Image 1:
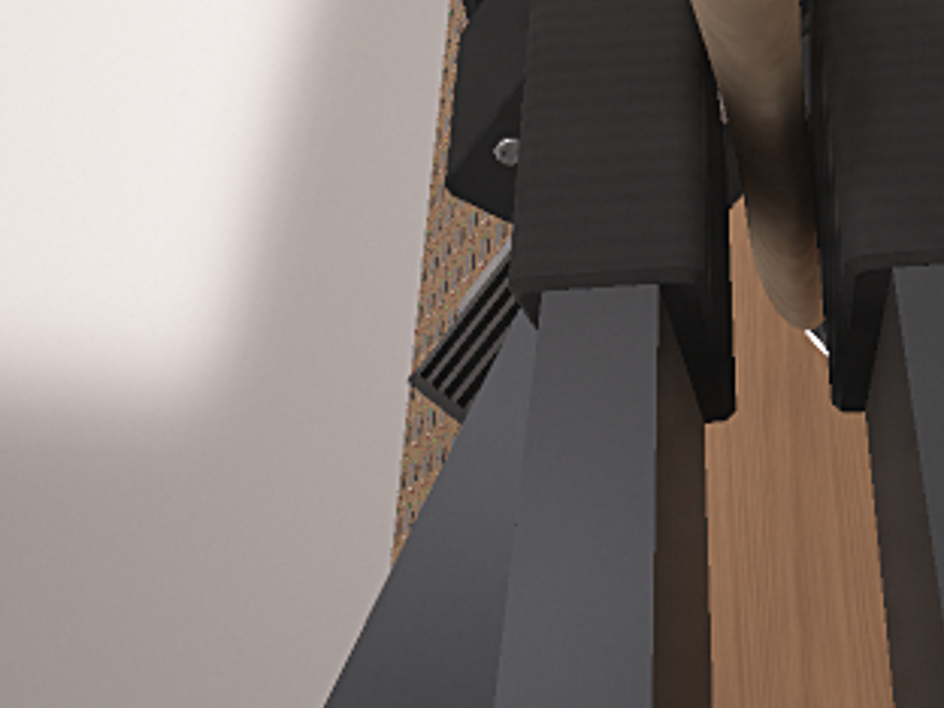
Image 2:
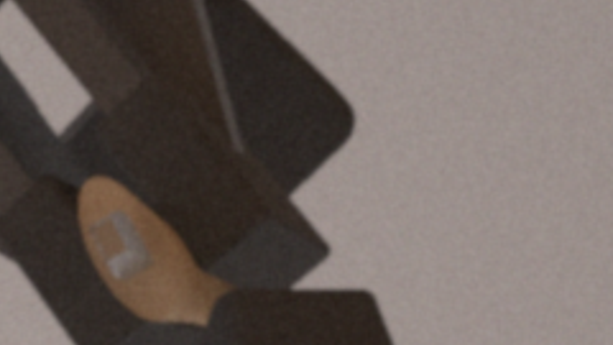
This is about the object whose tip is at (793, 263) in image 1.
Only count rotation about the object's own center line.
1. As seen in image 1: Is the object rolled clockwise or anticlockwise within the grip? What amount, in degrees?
9° anticlockwise
